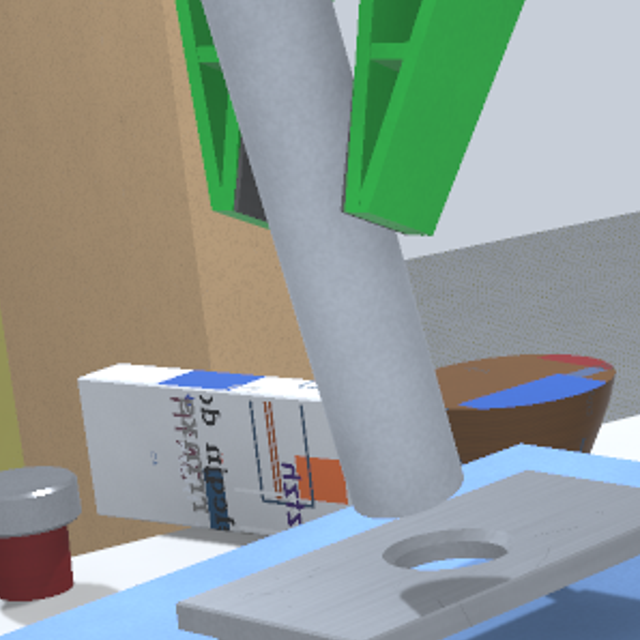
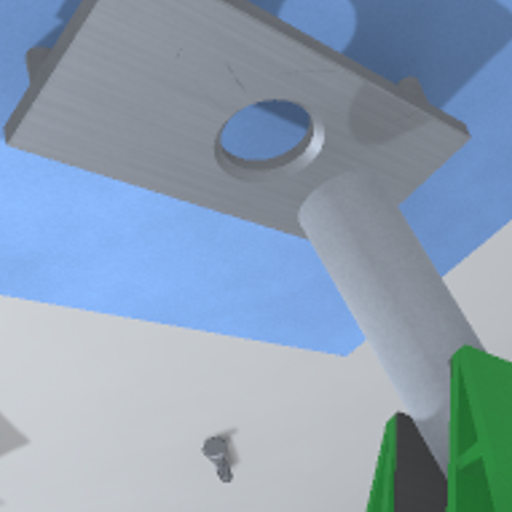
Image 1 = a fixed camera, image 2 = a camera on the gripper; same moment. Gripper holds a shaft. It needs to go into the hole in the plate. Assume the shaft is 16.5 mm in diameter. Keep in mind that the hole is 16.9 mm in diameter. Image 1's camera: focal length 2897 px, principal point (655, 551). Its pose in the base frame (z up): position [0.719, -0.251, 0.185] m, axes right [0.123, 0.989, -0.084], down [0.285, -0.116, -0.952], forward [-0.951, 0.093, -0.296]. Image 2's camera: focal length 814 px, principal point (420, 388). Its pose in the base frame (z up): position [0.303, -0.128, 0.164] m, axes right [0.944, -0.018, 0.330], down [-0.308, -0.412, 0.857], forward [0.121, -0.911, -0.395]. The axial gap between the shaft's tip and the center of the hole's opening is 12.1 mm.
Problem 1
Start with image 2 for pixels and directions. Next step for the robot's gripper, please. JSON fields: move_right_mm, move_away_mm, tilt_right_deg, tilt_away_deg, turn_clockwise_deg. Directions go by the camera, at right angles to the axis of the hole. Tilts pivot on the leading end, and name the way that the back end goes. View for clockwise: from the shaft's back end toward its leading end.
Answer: {"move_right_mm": -8.1, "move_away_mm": -5.9, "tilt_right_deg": -9, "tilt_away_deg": -10, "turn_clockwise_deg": 0}
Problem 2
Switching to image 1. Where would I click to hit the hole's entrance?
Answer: (449, 548)
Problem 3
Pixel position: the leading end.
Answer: (408, 490)
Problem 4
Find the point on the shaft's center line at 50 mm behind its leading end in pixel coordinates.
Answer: (315, 169)
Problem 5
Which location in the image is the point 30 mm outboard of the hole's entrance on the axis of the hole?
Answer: (428, 351)
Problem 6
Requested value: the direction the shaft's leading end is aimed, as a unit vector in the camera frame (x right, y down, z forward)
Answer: [0.21, 0.86, 0.47]
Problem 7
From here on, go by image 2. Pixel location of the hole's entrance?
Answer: (270, 143)
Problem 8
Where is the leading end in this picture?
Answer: (339, 200)
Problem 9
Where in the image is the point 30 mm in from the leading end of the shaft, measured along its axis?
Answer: (422, 339)
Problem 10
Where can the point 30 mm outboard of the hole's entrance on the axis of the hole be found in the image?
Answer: (317, 279)
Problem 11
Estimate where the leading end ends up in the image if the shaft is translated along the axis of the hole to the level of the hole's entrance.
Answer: (320, 150)
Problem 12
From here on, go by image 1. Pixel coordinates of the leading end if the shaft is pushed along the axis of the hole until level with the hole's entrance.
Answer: (417, 569)
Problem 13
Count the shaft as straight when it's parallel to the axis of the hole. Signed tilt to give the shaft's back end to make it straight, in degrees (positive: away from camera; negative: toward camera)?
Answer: +10°
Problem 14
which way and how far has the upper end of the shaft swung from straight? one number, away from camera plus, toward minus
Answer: -10°
